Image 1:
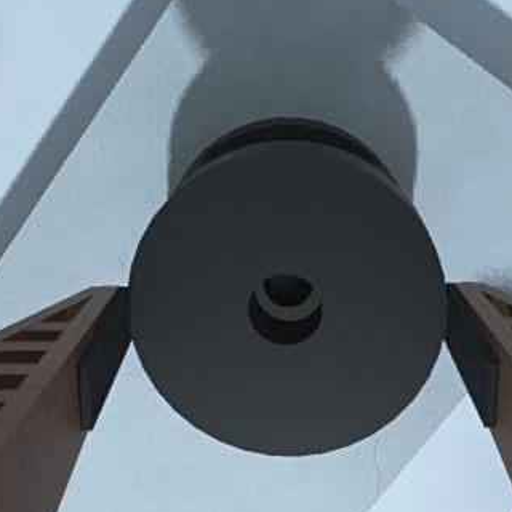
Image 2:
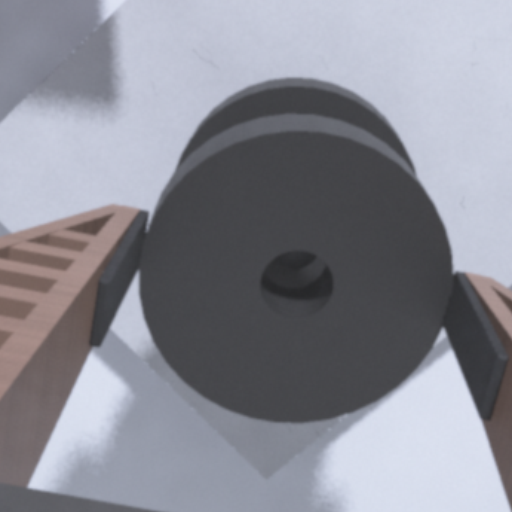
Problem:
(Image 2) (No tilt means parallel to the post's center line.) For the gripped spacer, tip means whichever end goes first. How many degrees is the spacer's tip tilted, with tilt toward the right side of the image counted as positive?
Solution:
-3°
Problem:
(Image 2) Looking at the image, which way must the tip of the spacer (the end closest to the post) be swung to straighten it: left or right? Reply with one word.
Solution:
right
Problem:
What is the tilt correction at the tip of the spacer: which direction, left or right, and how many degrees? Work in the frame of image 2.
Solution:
Right, 3°
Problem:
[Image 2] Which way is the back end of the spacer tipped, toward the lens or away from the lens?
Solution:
Away from the lens
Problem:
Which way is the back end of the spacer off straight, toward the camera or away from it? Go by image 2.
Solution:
Away from the camera, by 2°.
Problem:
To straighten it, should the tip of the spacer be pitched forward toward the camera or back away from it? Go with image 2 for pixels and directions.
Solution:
The tip should be pitched back away from the camera.
